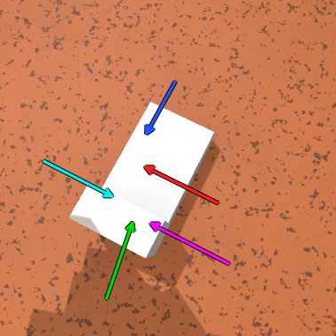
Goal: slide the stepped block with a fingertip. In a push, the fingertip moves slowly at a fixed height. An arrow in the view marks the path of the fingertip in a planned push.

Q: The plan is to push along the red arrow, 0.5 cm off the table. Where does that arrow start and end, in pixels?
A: From [217, 203] to [145, 167]

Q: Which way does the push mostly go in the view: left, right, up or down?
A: left

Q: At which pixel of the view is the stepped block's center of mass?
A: [145, 187]

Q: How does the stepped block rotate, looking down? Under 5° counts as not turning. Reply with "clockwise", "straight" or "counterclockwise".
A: counterclockwise
